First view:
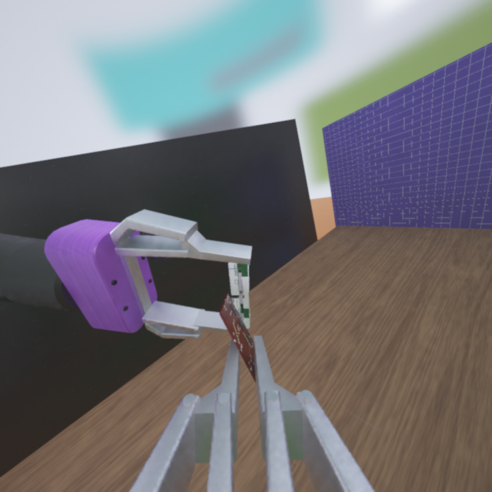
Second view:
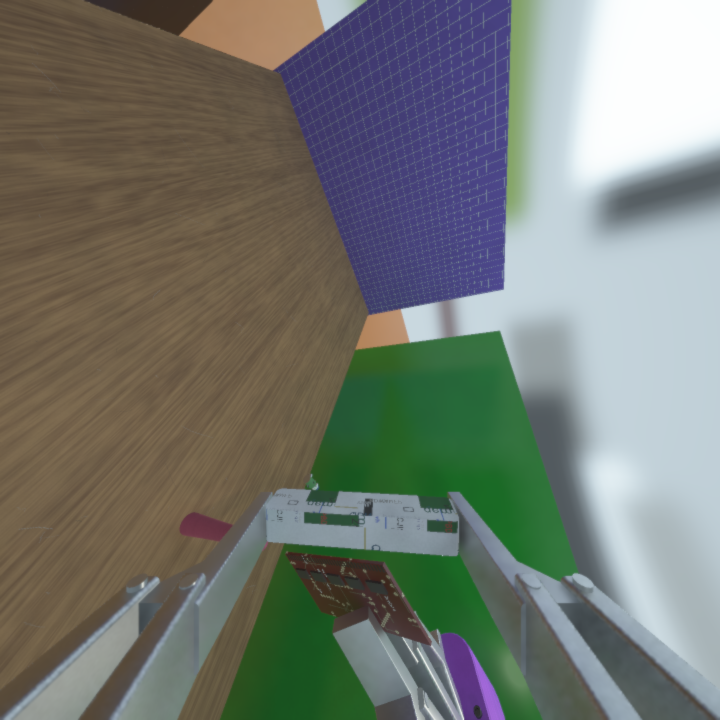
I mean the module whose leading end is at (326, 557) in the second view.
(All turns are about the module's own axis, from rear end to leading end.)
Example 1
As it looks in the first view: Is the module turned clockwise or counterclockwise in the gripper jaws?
counterclockwise
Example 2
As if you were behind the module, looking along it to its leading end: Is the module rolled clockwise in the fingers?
no
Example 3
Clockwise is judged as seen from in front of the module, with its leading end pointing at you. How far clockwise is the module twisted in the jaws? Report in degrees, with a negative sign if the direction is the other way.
26
